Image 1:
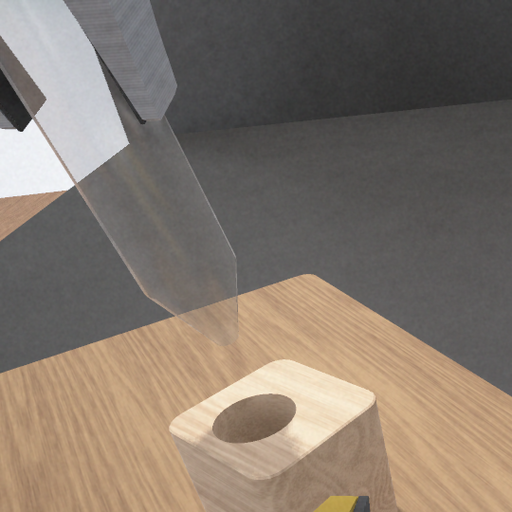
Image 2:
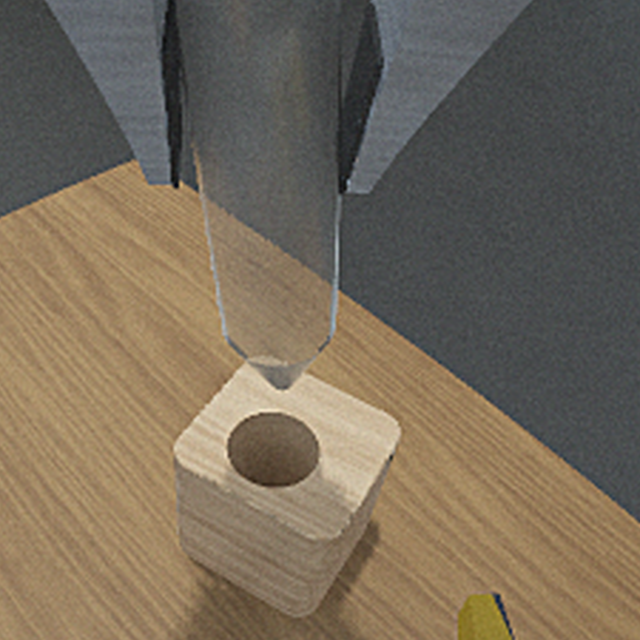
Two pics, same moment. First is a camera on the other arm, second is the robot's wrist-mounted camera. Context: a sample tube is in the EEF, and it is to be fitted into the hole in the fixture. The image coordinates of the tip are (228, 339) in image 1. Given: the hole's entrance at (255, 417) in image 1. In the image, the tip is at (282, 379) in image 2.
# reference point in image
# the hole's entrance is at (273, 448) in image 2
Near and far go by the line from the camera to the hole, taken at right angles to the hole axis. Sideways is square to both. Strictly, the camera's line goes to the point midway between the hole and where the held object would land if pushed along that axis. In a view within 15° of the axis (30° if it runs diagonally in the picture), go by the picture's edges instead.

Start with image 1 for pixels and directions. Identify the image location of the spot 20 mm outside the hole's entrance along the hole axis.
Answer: (234, 358)

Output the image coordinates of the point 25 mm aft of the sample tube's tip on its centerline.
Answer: (180, 255)

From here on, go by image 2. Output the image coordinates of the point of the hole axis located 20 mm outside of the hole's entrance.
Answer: (280, 396)

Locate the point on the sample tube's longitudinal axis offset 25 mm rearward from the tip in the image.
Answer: (277, 303)

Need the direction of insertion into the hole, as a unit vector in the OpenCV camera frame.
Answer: [-0.03, 0.66, 0.75]

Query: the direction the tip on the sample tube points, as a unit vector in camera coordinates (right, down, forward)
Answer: [0.09, 0.58, 0.81]

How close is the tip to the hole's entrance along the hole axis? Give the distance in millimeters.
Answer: 26 mm

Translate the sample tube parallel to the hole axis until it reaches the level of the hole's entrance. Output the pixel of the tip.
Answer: (273, 448)

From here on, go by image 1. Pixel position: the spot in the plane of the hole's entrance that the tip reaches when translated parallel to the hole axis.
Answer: (254, 417)

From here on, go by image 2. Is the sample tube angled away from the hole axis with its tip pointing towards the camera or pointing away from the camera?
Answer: away

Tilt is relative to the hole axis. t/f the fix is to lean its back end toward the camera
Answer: false

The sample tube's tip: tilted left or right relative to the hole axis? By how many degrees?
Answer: 6 degrees right

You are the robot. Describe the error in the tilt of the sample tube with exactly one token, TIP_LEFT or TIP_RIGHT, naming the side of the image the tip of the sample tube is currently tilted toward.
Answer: TIP_RIGHT

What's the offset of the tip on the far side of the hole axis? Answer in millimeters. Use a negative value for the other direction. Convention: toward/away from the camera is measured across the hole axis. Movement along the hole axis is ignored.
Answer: 0
